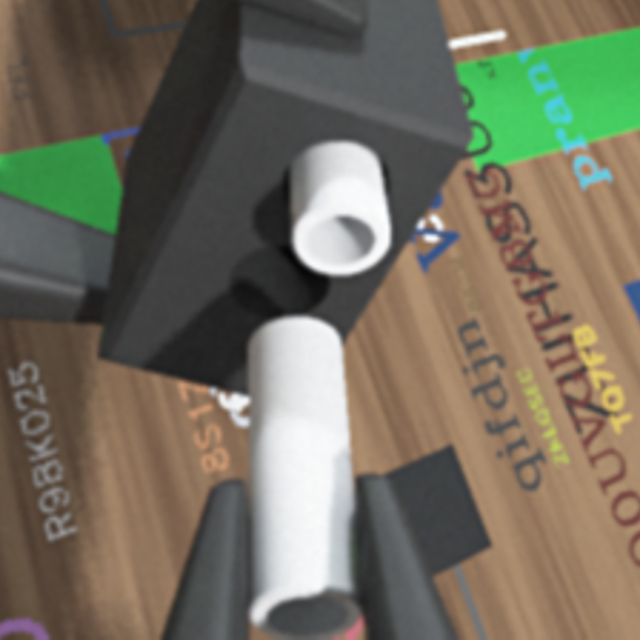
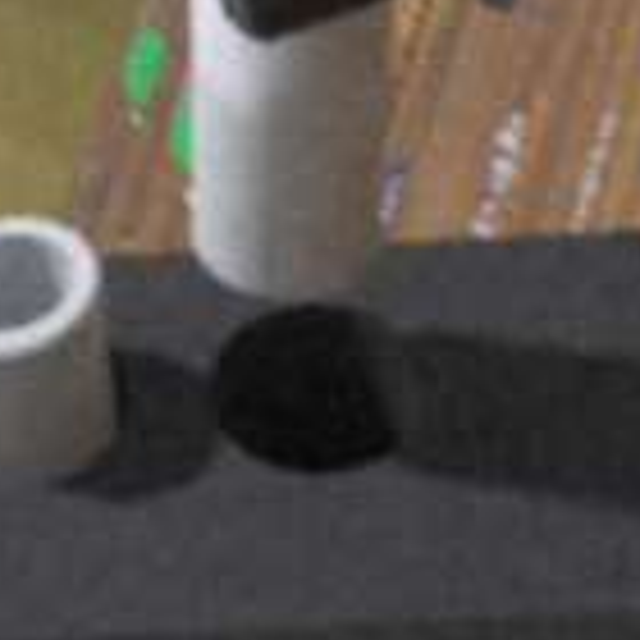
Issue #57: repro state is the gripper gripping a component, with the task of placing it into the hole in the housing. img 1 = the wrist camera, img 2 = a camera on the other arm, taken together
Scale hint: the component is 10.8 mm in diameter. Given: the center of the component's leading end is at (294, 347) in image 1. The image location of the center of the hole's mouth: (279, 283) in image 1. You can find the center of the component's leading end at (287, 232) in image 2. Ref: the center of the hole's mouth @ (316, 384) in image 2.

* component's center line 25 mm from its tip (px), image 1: (304, 569)
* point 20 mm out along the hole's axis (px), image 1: (284, 424)
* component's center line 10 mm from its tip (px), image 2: (291, 85)
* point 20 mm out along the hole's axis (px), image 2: (306, 108)
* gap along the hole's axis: 10.5 mm
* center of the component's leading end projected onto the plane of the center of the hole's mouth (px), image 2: (293, 371)
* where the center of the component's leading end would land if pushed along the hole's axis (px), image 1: (291, 278)

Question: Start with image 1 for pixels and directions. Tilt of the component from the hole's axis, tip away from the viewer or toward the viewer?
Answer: toward

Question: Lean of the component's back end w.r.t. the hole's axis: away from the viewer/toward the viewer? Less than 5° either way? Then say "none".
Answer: none

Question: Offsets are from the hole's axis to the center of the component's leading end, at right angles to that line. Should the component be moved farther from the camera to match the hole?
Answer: Yes

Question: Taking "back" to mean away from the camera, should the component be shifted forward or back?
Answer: back
